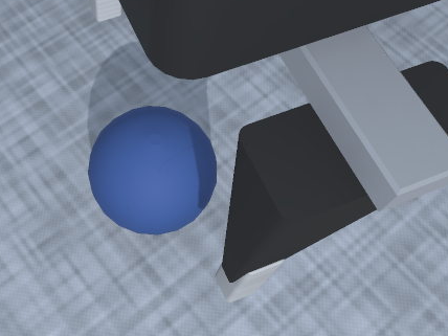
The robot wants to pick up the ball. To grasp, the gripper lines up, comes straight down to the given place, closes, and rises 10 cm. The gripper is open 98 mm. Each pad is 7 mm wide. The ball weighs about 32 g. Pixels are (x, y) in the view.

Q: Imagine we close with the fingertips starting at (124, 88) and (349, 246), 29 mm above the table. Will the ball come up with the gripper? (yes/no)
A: no
